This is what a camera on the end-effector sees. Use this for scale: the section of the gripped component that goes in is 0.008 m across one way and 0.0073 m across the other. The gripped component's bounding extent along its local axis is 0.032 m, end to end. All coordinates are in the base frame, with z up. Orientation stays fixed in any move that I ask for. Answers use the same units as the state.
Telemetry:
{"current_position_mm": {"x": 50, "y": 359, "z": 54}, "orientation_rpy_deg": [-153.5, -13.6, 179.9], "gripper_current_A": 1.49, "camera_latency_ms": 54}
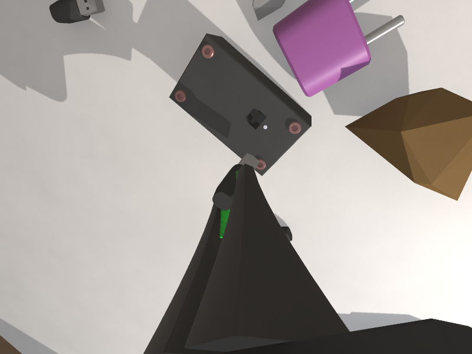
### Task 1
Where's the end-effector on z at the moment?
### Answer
54
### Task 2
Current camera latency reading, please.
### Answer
54 ms
